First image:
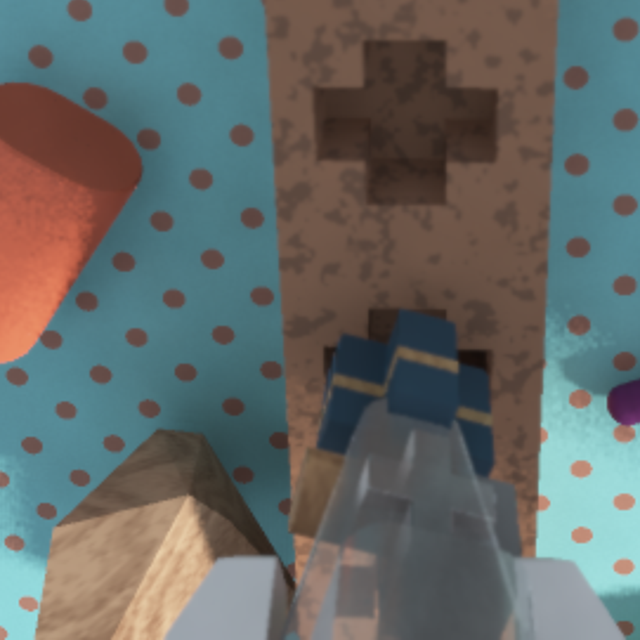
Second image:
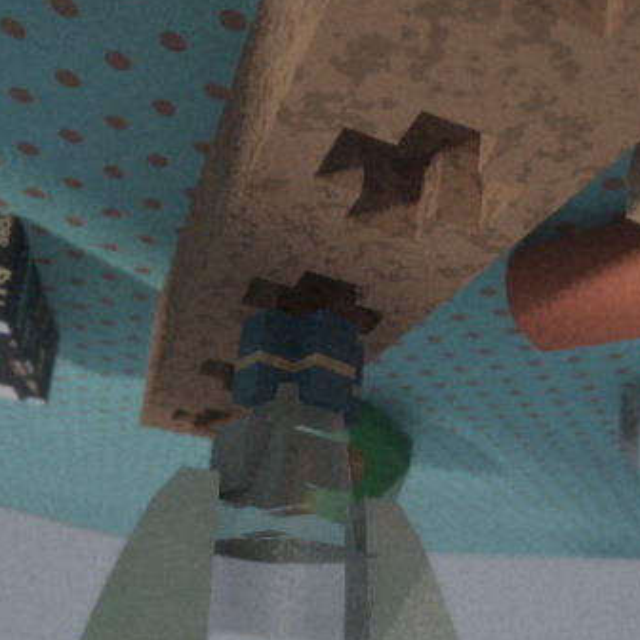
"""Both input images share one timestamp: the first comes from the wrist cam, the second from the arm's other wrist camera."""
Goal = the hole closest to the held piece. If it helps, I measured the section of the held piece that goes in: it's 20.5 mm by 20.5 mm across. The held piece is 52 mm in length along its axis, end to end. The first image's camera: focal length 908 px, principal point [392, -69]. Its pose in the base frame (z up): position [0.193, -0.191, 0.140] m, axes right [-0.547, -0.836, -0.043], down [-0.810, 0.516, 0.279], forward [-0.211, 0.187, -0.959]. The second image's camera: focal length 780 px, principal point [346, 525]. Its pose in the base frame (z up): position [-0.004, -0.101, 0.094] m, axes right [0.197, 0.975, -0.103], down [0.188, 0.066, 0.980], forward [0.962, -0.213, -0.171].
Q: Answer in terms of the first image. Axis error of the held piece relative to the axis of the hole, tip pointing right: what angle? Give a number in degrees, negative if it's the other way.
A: 0
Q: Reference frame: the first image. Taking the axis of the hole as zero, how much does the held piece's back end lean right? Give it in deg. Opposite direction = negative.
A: 0
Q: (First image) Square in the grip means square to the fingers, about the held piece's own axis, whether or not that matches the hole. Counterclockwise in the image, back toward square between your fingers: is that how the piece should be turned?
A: Yes
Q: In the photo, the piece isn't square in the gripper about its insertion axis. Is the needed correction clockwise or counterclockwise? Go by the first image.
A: Counterclockwise
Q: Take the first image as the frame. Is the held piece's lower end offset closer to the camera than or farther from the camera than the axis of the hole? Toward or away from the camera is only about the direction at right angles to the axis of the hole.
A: Closer
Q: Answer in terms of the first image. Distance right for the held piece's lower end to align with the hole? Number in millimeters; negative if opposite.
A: 0
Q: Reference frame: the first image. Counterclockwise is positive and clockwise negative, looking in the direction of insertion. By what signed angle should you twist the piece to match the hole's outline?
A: +16°
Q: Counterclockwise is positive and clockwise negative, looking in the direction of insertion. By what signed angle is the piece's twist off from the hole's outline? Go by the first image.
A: -16°
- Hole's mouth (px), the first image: [407, 379]
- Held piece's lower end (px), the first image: [406, 372]
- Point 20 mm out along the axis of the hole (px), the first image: [403, 506]
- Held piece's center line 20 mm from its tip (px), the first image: [402, 503]
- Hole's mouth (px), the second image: [314, 308]
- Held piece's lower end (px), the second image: [305, 332]
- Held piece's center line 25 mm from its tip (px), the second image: [288, 473]
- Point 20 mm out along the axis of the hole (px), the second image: [300, 422]
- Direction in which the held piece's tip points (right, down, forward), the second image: [0.10, -0.98, 0.17]
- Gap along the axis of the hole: 3 mm
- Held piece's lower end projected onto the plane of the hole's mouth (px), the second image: [307, 316]
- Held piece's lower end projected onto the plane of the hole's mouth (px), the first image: [407, 357]
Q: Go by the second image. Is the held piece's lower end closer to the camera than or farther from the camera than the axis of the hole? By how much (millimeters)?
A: 4 mm farther
